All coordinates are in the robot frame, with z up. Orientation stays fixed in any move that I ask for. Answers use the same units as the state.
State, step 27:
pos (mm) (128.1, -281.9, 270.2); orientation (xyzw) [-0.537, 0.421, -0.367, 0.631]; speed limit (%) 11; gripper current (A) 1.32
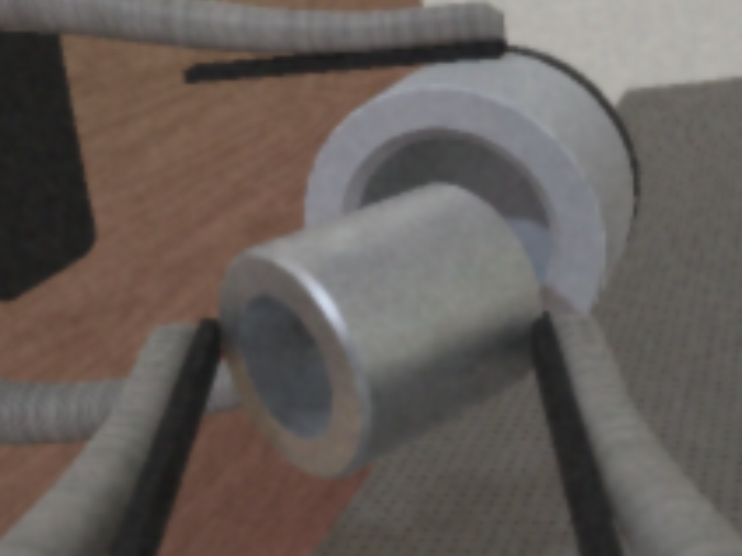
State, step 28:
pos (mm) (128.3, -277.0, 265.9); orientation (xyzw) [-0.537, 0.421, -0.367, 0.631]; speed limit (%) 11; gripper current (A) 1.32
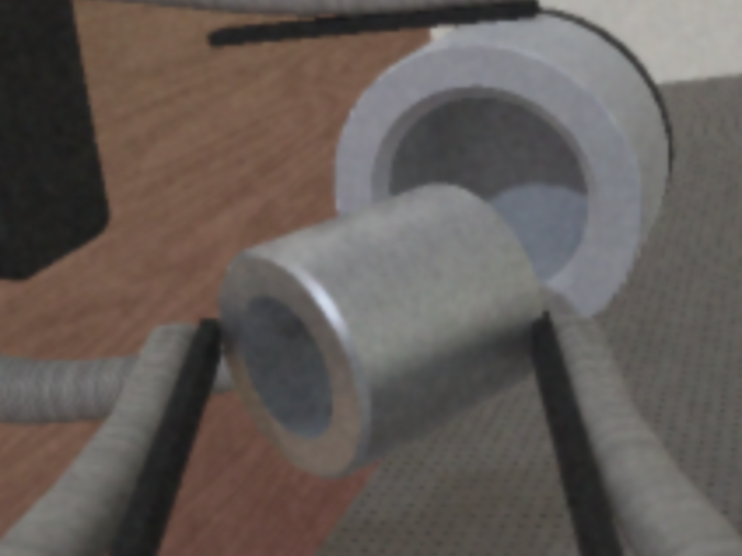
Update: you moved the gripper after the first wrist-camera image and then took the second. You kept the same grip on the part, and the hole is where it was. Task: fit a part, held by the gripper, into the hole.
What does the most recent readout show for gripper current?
1.32 A
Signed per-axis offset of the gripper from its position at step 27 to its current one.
(0.2, 4.9, -4.3)
